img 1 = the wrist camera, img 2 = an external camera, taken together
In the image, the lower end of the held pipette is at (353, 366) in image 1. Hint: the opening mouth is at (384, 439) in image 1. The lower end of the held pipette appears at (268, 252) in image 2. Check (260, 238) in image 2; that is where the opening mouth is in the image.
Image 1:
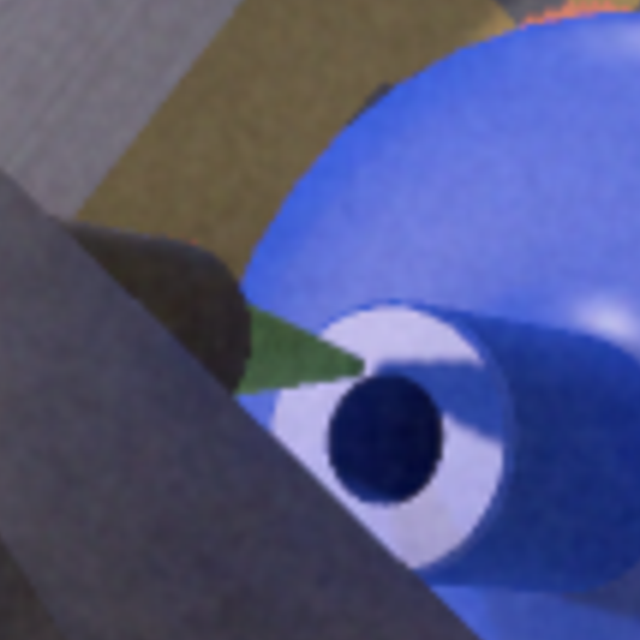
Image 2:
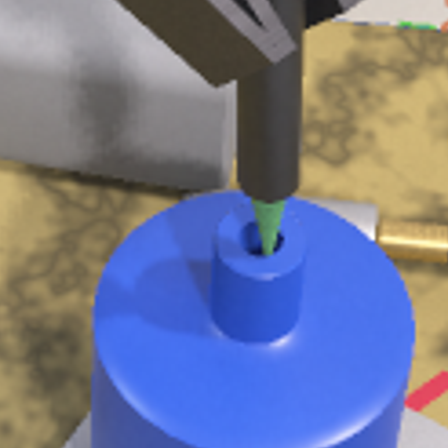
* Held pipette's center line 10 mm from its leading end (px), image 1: (244, 349)
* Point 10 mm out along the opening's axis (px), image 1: (266, 424)
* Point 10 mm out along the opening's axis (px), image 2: (264, 195)
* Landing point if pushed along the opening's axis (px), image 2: (267, 258)
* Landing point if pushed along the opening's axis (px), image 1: (368, 368)
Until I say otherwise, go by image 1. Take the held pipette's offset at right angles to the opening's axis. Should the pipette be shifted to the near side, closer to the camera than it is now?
Yes
